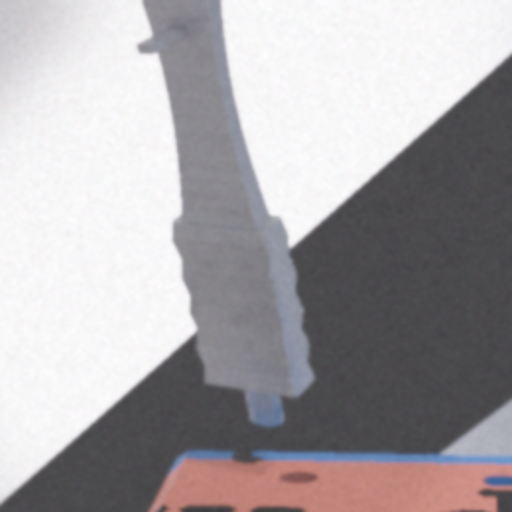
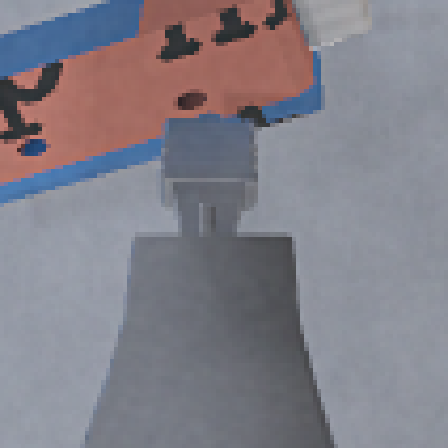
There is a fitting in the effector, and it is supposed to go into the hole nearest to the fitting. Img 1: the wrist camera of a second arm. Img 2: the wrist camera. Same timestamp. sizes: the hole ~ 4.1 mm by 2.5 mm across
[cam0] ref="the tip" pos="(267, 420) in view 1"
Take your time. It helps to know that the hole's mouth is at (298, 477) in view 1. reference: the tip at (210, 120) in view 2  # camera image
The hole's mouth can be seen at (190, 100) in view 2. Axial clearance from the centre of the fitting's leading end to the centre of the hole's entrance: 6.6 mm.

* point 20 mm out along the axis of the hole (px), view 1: (285, 297)
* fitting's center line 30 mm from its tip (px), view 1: (208, 133)
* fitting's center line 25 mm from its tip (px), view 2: (208, 205)
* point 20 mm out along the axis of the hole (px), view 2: (183, 184)
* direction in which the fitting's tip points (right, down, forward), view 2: [-0.03, -0.43, 0.90]
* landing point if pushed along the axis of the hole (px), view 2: (212, 94)
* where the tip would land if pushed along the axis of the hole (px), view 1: (272, 476)
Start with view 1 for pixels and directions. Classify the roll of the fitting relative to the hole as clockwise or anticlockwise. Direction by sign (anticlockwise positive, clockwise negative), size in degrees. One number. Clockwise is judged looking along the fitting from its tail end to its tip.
-20
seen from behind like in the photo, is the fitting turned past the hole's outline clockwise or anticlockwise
clockwise
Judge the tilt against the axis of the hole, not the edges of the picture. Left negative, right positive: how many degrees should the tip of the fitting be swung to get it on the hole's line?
-5°
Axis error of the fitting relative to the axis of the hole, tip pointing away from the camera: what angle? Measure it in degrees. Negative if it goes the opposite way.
+6
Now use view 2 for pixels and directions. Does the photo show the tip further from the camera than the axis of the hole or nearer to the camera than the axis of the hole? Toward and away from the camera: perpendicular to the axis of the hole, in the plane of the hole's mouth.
nearer
